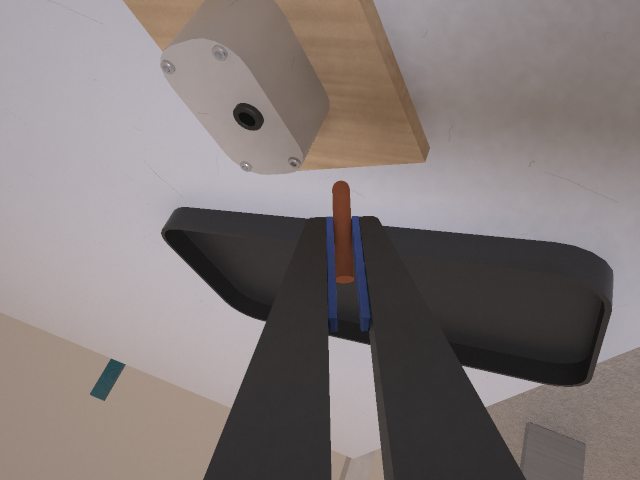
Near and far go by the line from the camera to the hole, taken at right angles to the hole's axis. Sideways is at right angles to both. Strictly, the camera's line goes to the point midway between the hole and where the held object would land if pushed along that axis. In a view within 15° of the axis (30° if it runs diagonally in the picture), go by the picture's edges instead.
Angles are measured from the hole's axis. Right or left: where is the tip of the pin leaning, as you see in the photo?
left
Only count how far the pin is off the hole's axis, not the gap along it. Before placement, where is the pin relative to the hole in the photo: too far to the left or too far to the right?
It's too far to the right.
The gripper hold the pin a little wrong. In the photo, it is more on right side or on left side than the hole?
Right side
